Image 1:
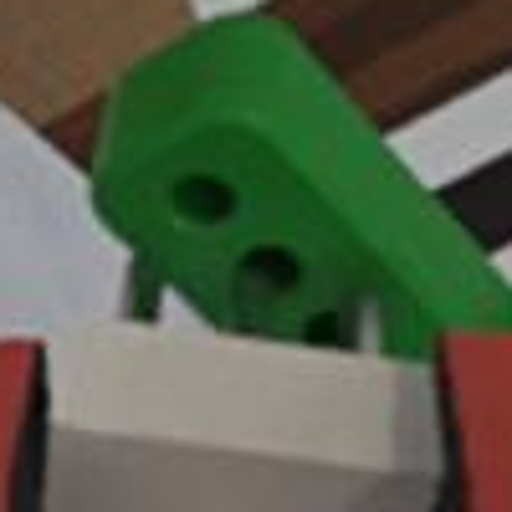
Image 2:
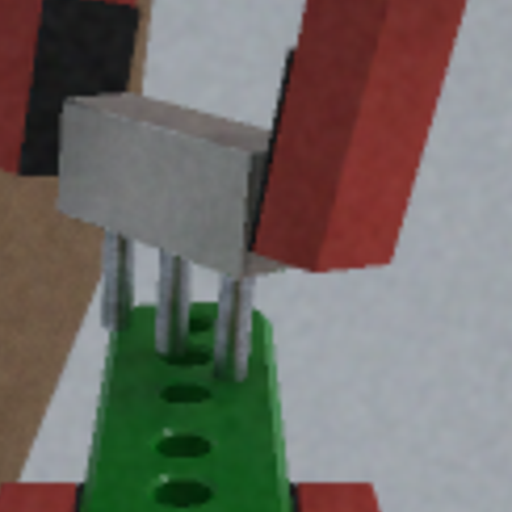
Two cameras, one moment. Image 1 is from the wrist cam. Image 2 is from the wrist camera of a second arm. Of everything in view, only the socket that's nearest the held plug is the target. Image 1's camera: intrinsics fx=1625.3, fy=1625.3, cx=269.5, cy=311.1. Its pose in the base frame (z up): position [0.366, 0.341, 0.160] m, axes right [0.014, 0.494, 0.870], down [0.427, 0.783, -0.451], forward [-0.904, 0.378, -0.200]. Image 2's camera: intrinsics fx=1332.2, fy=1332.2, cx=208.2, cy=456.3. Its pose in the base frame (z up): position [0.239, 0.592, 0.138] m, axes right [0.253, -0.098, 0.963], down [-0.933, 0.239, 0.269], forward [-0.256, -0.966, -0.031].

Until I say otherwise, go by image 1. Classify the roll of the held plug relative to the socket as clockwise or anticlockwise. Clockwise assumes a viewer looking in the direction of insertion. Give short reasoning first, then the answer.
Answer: Across its leading end, its midline runs from [125, 267] to [379, 305]
Matched to the socket, that would run from [171, 201] to [328, 365]
So it's rolled about 44° anticlockwise
Answer: anticlockwise

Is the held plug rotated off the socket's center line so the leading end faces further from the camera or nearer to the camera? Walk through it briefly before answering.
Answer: If it were straight, the held plug would be seen about 43° from end-on
It's seen about 38° from end-on
Its rear end leans 43 - 38 = 5° nearer to the camera, so its leading end points further from the camera
Answer: further

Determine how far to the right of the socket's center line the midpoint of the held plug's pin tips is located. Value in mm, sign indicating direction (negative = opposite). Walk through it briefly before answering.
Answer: Leading end at [253, 286], socket at [270, 273]
Gap along the axis ≈ 0.8 mm
Pushed straight in, it lands at [253, 281]
Its miss has a component of 15.6 px to the left
Scale that way ≈ 9.06 px/mm
Offset = 15.6 / 9.06 = 1.7 mm
Answer: -1.7

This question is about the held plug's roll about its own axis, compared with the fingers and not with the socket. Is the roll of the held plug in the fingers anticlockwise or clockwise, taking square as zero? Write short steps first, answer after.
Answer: Across its leading end, its midline runs from [125, 267] to [379, 305]
Square in the fingers, that would run from [125, 284] to [381, 288]
So it's rolled about 9° clockwise
Answer: clockwise
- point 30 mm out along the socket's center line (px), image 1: [250, 483]
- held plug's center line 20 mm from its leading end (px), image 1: [244, 409]
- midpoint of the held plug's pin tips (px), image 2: [170, 349]
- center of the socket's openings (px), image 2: [186, 354]
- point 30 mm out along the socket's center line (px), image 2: [185, 146]
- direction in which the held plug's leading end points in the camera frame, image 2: [-0.07, 0.90, 0.42]
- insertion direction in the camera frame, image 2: [0.00, 0.88, 0.47]
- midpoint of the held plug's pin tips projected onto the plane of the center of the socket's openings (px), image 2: [170, 354]

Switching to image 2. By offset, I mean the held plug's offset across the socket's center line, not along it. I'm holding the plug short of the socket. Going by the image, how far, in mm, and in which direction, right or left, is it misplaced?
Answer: 2.3 mm, left

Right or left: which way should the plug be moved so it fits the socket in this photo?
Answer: right
